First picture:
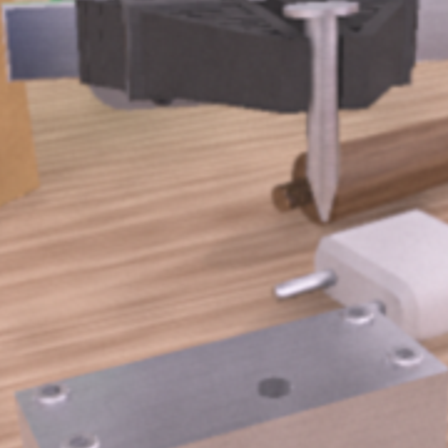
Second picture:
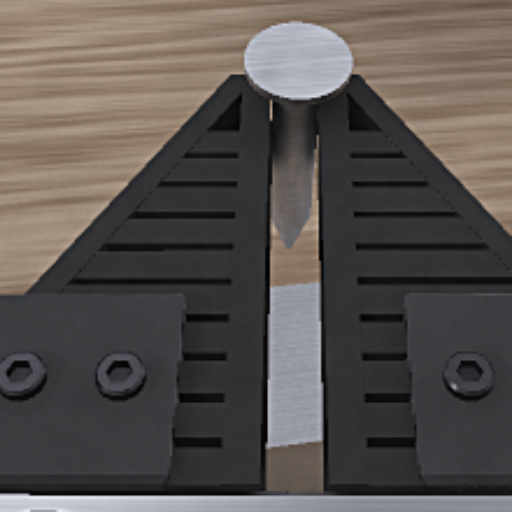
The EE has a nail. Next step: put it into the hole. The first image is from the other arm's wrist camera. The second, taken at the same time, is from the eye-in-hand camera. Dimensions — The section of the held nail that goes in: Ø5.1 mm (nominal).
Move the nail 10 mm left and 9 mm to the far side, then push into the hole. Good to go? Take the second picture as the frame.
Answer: Not yet. That move goes the wrong way. Tilt the nail's top 7 degrees to the far side, pivoting on its tip. Move the nail 10 mm right and 9 mm to the far side. Then slide it straight in.
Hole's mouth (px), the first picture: [274, 387]
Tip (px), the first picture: [324, 220]
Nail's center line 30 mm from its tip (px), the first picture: [321, 32]
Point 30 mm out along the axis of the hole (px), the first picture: [268, 221]
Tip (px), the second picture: [288, 246]
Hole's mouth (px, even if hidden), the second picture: [352, 323]
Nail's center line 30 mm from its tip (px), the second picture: [296, 85]
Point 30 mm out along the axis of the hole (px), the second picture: [375, 182]
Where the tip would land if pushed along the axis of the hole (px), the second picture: [278, 362]
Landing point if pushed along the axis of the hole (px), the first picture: [325, 354]
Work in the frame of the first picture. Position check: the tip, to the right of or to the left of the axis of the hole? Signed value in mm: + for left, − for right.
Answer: -9
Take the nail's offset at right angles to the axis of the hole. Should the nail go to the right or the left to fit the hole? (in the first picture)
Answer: It should go to the left.
